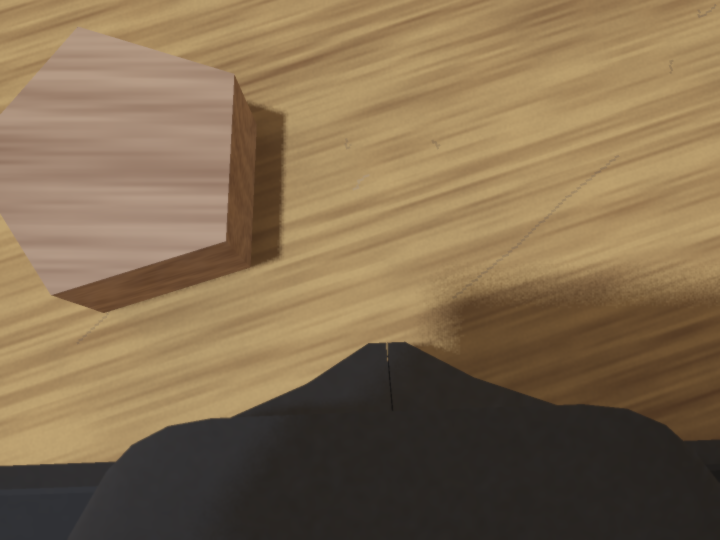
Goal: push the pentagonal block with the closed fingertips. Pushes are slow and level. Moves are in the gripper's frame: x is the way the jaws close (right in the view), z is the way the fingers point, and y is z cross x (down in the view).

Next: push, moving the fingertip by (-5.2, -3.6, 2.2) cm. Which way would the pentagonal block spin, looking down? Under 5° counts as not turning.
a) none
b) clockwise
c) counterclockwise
a
